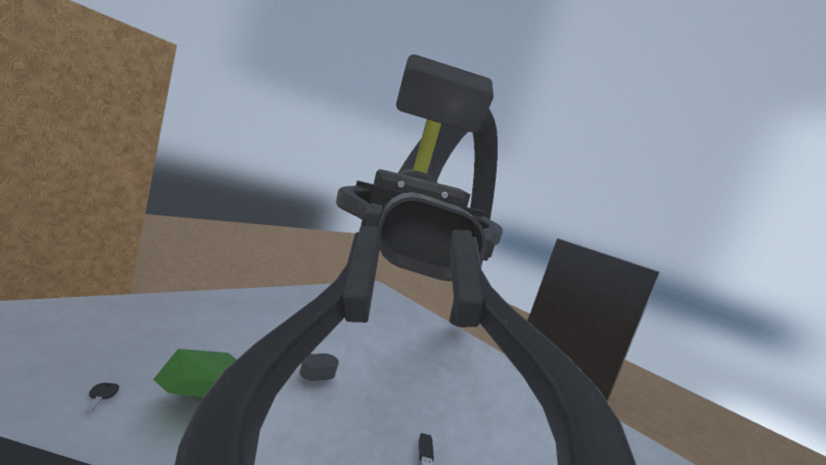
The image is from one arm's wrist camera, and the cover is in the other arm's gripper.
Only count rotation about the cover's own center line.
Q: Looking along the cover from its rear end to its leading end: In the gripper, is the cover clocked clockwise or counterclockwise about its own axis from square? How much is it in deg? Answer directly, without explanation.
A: 5° counterclockwise

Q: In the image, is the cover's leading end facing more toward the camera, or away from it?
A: Toward

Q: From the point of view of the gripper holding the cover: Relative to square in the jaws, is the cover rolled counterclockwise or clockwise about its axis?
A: Counterclockwise

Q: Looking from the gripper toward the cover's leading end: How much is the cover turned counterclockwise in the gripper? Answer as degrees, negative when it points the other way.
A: 5

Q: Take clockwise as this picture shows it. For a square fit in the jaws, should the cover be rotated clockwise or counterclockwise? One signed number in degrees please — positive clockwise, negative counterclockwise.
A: -5
